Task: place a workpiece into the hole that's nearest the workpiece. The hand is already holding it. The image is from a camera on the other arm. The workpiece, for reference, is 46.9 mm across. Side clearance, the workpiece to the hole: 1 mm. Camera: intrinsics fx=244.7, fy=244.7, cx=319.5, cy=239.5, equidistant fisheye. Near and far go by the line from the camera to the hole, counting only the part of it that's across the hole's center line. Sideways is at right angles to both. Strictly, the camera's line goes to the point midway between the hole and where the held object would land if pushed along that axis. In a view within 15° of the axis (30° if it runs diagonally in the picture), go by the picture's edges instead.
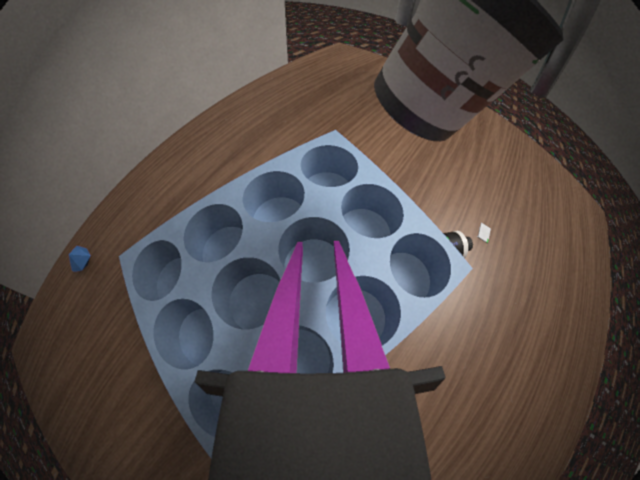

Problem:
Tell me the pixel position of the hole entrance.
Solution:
(373, 209)
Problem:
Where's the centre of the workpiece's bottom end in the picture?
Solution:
(414, 105)
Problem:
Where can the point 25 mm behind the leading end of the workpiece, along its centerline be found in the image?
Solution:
(442, 72)
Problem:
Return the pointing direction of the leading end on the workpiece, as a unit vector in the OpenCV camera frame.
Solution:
[-0.25, 0.23, 0.94]
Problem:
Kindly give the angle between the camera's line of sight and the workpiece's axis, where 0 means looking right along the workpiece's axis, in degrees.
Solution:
58
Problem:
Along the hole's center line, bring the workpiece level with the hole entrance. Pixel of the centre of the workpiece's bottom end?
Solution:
(378, 202)
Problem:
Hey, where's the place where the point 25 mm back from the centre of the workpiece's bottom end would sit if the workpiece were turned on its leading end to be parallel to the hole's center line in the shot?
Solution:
(428, 63)
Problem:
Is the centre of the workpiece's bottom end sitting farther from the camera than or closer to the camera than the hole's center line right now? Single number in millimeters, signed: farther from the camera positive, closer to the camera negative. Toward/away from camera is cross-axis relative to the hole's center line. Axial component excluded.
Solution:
7.8
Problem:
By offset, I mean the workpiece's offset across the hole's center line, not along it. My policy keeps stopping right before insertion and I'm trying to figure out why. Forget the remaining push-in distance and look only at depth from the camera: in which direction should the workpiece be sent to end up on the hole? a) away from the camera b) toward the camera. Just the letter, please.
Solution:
b
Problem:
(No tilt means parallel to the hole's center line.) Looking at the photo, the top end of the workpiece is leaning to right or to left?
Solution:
right
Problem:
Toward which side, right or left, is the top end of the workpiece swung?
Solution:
right
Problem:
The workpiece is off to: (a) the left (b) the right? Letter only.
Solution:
b
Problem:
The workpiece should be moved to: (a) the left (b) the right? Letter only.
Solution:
a
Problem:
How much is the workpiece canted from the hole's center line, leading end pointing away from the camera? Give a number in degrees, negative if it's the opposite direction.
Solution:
5
